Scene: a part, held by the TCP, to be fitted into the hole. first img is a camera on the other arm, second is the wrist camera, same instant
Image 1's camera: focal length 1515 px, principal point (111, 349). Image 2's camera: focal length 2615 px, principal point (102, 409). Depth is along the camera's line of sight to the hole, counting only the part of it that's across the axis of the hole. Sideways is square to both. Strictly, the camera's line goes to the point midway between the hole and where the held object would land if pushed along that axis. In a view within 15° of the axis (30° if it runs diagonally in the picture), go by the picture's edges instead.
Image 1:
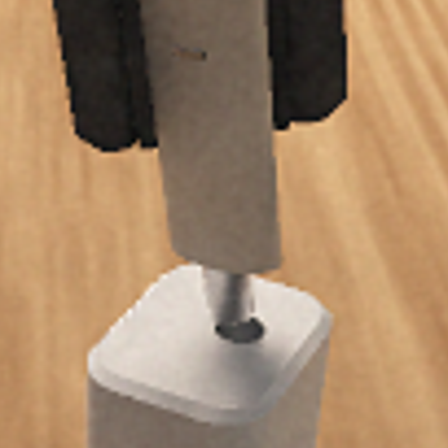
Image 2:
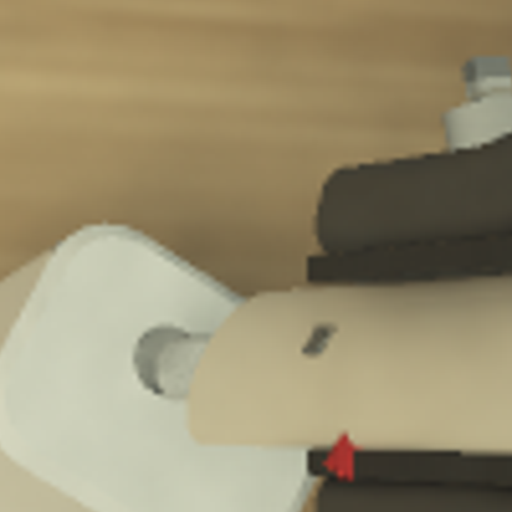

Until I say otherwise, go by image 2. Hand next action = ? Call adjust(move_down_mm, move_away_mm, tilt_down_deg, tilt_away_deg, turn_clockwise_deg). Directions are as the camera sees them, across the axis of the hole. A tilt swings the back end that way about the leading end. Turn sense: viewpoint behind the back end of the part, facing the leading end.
adjust(-1.2, 0.2, -11, -2, 0)
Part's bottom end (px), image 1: (231, 310)
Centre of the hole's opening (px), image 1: (239, 328)
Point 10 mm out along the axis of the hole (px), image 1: (247, 251)
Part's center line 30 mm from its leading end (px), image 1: (207, 74)
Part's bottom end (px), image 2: (184, 370)
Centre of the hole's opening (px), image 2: (167, 361)
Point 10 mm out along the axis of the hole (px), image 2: (219, 336)
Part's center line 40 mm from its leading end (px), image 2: (490, 361)
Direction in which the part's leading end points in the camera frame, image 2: [-0.44, 0.00, 0.90]
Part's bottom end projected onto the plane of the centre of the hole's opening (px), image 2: (171, 376)
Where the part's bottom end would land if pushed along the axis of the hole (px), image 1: (229, 330)
